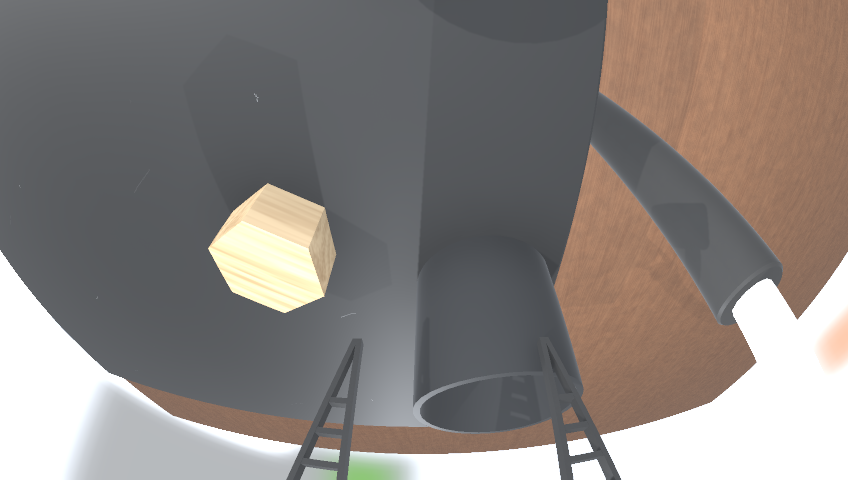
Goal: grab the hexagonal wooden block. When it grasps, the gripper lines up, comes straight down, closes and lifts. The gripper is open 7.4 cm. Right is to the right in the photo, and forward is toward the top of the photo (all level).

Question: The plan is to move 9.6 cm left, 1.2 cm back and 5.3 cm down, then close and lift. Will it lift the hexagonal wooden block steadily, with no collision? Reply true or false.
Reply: true

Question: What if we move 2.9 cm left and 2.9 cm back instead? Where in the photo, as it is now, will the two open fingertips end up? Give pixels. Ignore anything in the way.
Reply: [314, 368] and [464, 373]

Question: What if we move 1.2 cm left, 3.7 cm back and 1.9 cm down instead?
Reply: [354, 346] and [491, 348]

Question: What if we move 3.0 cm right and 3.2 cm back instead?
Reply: [434, 377] and [575, 369]

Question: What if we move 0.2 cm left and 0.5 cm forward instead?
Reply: [357, 335] and [537, 334]
